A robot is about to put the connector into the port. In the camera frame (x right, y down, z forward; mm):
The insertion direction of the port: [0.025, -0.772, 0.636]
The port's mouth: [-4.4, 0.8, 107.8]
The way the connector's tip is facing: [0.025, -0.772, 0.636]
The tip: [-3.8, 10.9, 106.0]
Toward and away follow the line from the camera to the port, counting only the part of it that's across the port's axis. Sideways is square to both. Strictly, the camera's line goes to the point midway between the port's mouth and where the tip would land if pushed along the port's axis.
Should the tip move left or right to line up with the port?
Left
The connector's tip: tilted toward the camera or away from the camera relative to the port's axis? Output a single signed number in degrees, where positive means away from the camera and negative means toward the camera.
0.0
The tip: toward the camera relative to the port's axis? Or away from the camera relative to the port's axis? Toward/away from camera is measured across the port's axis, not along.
Away
